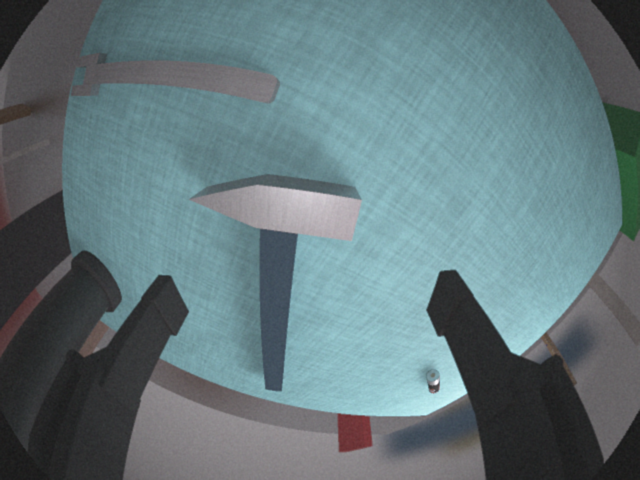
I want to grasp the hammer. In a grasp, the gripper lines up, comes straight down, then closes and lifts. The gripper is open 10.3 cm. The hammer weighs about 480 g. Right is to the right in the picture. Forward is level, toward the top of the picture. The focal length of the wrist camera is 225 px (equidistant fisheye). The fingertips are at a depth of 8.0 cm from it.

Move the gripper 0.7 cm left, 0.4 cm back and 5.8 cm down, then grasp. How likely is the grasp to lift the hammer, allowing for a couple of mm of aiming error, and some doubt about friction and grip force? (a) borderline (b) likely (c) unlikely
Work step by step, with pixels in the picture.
Open fingertips: (217, 237) and (382, 232)
Their height above the table: 2.2 cm
Way in: clear.
The fingers overlap it by 0.4 cm from their tips.
They meet a corner or a slope.
That's too steep for friction to hold.
Answer: c

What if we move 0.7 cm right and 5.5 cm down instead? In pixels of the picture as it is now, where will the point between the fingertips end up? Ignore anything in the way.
(319, 230)

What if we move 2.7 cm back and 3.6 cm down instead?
(306, 289)
